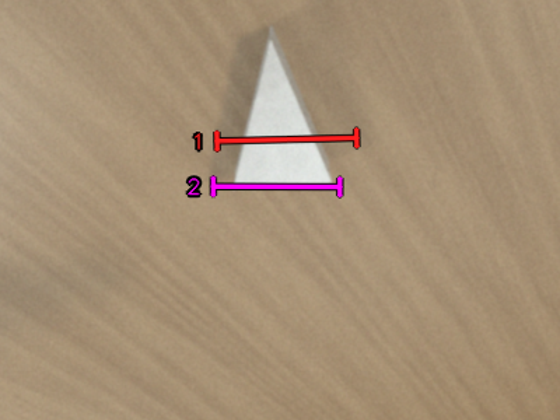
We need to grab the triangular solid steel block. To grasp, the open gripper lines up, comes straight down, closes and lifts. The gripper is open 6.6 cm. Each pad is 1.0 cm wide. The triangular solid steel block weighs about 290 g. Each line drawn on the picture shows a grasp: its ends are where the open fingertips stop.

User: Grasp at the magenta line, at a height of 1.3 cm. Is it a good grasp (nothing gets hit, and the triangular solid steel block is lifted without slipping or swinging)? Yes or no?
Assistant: No
